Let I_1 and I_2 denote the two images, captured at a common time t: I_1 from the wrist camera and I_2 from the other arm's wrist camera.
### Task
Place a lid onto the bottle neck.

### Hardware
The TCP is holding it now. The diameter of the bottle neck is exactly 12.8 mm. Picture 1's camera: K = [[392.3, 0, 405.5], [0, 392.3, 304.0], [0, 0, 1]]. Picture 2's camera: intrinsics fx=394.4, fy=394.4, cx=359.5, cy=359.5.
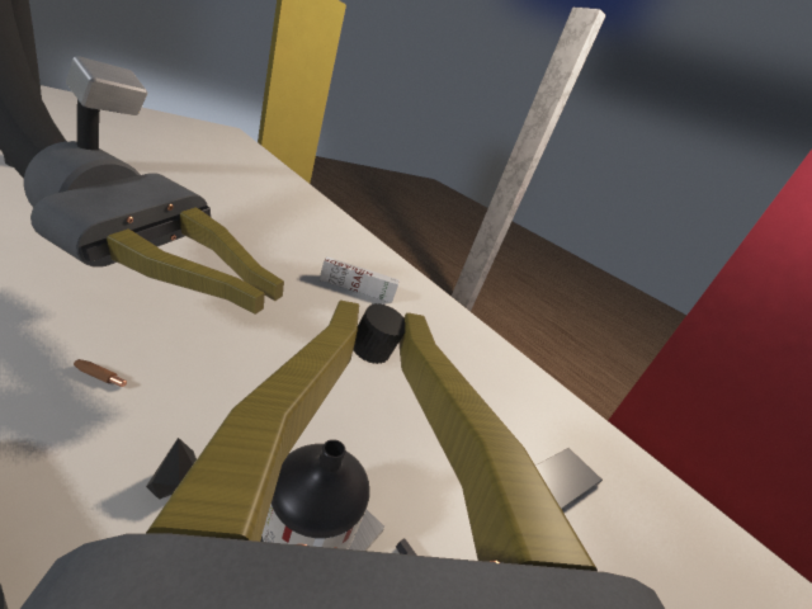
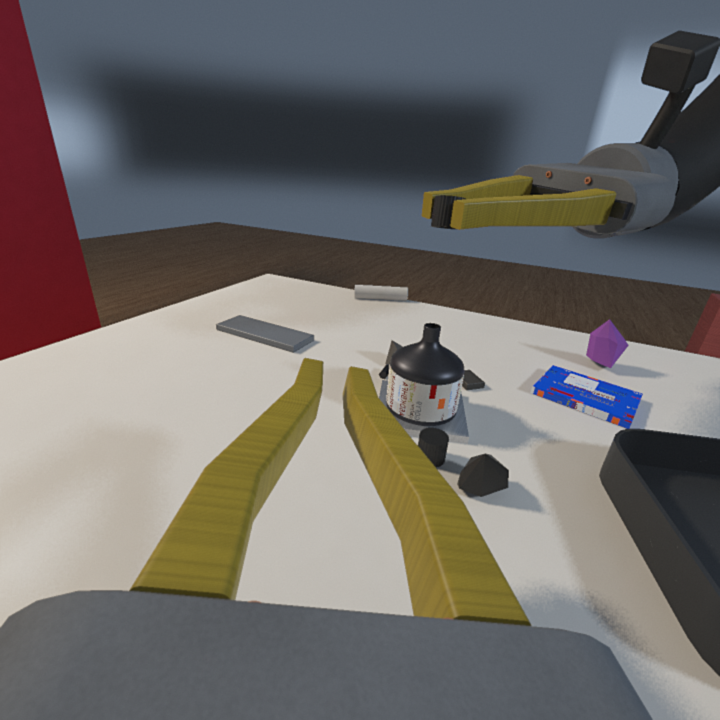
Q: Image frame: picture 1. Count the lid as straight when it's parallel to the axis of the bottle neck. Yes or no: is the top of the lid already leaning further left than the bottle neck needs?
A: no
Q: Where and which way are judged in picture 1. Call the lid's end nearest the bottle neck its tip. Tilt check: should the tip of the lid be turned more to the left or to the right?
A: right
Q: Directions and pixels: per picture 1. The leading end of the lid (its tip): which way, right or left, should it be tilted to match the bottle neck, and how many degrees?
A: Right, 9°
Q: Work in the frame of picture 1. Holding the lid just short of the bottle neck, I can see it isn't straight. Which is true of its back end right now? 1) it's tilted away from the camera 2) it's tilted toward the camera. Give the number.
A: 2
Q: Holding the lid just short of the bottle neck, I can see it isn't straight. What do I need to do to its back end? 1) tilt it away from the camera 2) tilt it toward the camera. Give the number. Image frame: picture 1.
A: 1
